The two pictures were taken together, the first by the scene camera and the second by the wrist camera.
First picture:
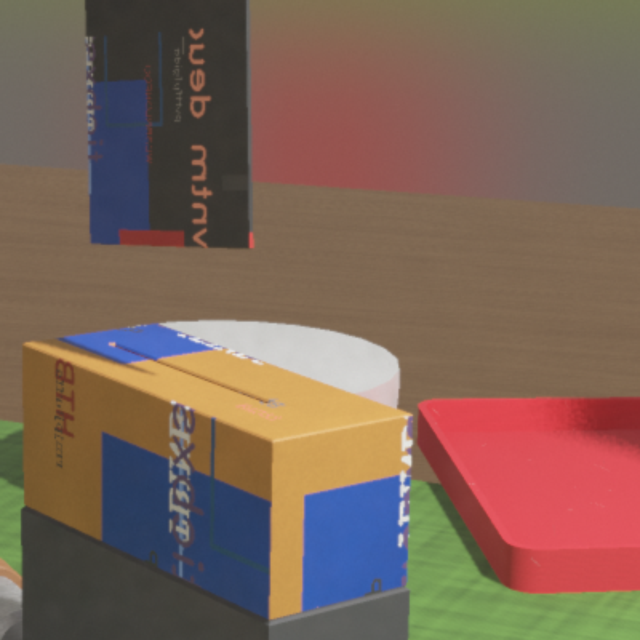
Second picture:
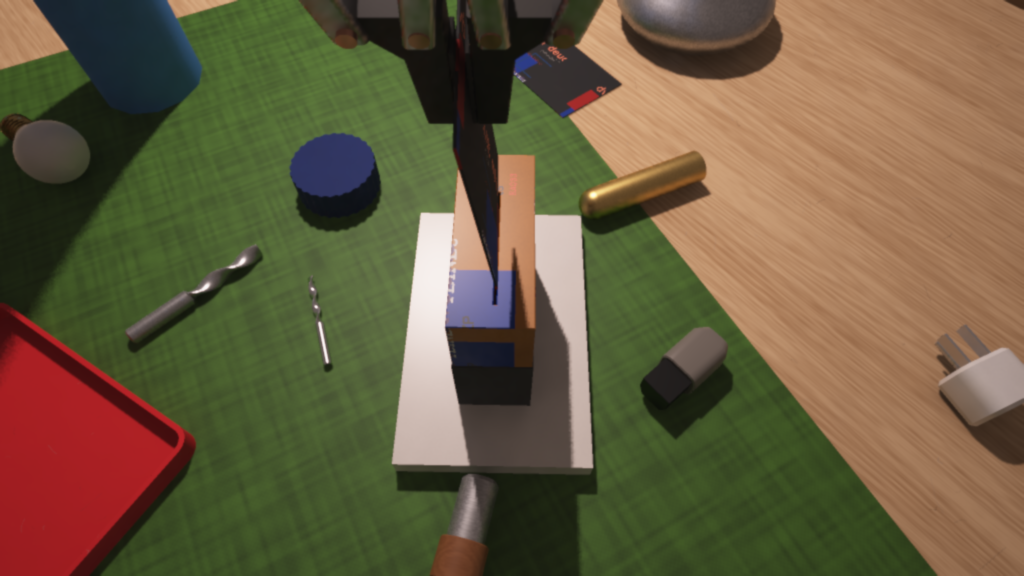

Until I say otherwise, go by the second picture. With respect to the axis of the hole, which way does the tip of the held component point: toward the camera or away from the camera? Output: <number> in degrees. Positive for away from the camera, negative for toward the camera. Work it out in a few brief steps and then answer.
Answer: Tip at (497, 220)
50 mm back along its center line: (478, 139)
If it were straight, that would be at (494, 116)
The difference has a component of 20.2 px toward the camera
At about 2.51 px/mm, that's 20.2 / 2.51 = 8.0 mm
Its upper end leans asin(8.0 / 50) = 9° that way, so its tip points away from the camera
Final answer: 9

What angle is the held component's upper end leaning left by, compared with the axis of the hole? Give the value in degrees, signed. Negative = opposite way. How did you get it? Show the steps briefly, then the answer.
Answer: Tip at (497, 220)
50 mm back along its center line: (478, 139)
If it were straight, that would be at (494, 116)
The difference has a component of 16.5 px left
At about 3.45 px/mm, that's 16.5 / 3.45 = 4.8 mm
Its upper end leans asin(4.8 / 50) = 6° that way, so its tip points right
Final answer: 6

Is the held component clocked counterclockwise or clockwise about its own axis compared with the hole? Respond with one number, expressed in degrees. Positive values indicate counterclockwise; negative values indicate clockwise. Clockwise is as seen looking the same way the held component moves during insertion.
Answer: 1

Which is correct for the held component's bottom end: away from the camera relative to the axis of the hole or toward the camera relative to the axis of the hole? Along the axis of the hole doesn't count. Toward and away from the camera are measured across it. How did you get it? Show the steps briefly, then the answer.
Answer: The second picture: tip at (497, 220), hole at (496, 245)
The first picture: tip at (168, 246), hole at (188, 371)
Let g be the gap along the axis, d the offset away from the second picture's camera, and s the offset to the right in the second picture
s ≈ 0.3 mm
In the second picture it looks 9.1 mm out along the axis: 0.57 g + 0.82 d = 9.1
In the first picture it looks 25.2 mm out along the axis: 0.97 g - 0.2 d - 0.16 s = 25.2
Solving: g = 24.8 mm, d = -6.1 mm
Final answer: toward
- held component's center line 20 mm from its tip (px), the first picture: (167, 146)
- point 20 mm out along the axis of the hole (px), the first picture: (188, 275)
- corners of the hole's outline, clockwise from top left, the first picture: (113, 345), (117, 344), (268, 400), (263, 401)
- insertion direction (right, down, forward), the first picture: [-0.06, 0.96, 0.29]
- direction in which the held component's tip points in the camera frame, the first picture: [0.00, 0.99, 0.11]
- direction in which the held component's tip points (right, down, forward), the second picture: [0.09, 0.36, 0.93]
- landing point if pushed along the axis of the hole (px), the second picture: (498, 257)
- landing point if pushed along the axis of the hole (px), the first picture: (168, 365)

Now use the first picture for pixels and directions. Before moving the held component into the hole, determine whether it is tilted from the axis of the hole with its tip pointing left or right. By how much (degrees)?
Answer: 1 degree right

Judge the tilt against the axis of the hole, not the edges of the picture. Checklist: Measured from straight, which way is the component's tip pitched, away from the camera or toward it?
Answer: The tip is pitched 11° toward the camera.

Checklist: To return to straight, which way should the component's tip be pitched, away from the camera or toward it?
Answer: The tip should be pitched 11° away from the camera.
